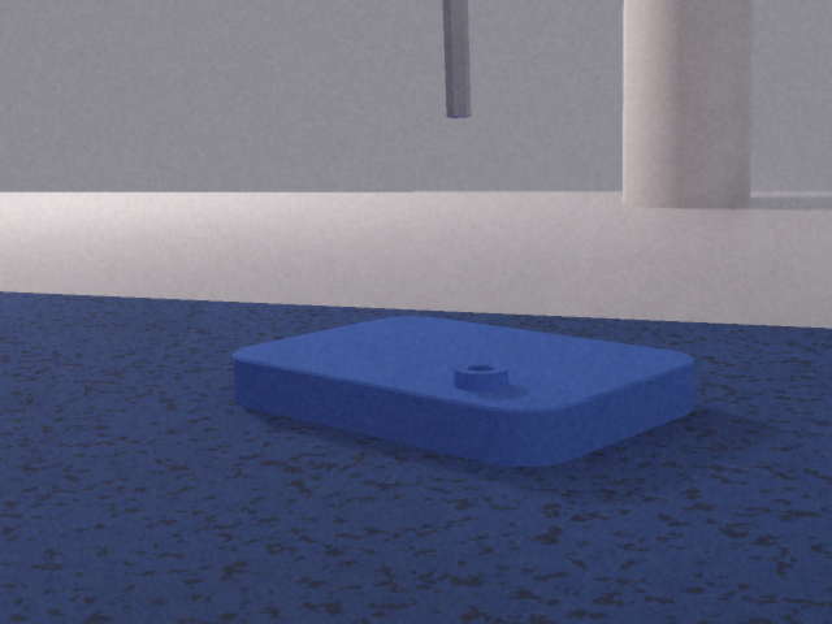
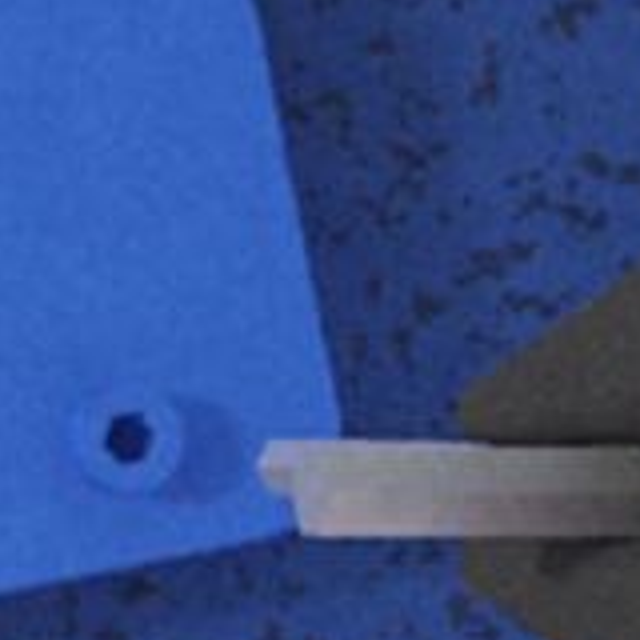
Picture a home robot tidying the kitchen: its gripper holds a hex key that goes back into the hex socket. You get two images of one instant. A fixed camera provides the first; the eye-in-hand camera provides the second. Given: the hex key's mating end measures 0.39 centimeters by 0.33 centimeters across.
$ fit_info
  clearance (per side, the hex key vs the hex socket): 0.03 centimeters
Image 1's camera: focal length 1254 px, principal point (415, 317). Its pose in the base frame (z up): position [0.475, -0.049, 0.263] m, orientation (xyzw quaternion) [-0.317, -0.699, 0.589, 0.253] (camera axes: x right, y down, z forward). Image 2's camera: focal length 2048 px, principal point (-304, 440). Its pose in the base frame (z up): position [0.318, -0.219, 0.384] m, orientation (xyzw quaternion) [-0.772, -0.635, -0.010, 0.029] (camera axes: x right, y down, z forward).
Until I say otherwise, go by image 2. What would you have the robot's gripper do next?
Tilt the hex key's back end 2° up in the image, pivoting on its leading end. Roll it 11° counterclockwise, as seen from its back end. Shift the hex key 1.1 mm right and 3.0 mm up in the image. Then push it straight in.
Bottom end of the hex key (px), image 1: (458, 117)
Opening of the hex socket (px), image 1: (480, 367)
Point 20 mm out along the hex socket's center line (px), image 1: (479, 244)
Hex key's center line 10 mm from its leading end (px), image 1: (456, 51)
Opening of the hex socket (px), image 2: (131, 438)
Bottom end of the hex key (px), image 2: (284, 466)
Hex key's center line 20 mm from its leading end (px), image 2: (422, 474)
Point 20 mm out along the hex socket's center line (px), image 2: (204, 430)
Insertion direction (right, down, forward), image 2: [-0.05, 0.03, 1.00]
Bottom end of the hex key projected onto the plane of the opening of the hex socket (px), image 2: (118, 475)
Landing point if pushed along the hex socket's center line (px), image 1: (462, 369)
